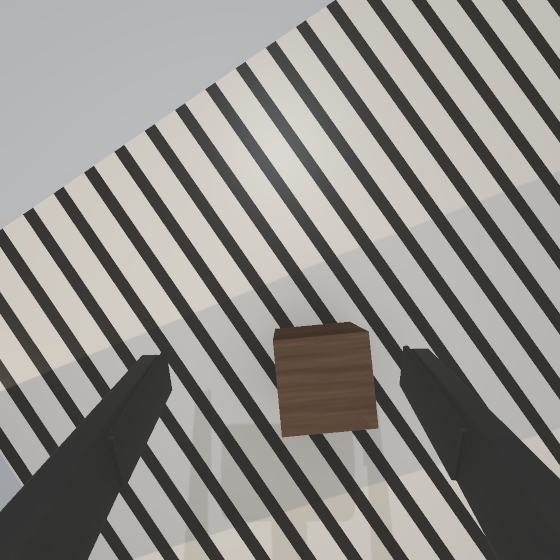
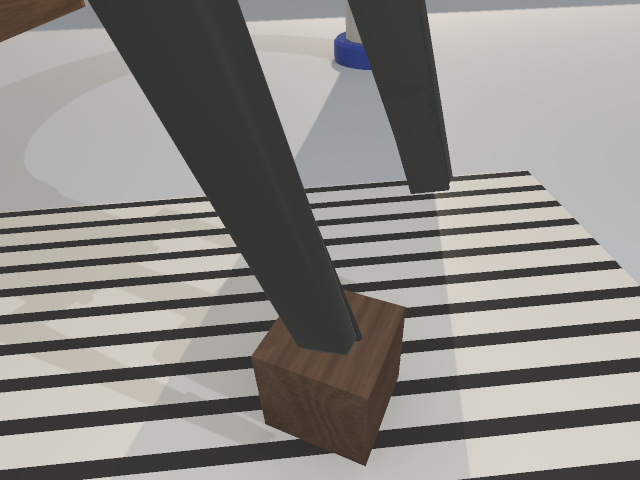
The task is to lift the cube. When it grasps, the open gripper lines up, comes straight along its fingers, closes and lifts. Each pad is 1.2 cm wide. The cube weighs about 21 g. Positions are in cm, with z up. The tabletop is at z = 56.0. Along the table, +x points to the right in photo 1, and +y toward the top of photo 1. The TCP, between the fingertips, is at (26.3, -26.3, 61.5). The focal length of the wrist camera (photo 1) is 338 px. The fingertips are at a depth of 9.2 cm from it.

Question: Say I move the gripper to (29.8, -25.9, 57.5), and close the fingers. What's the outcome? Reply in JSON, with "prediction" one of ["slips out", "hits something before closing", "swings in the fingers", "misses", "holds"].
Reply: {"prediction": "hits something before closing"}

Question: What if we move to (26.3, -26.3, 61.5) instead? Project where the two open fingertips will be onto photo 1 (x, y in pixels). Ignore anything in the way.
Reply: (169, 371) and (400, 366)
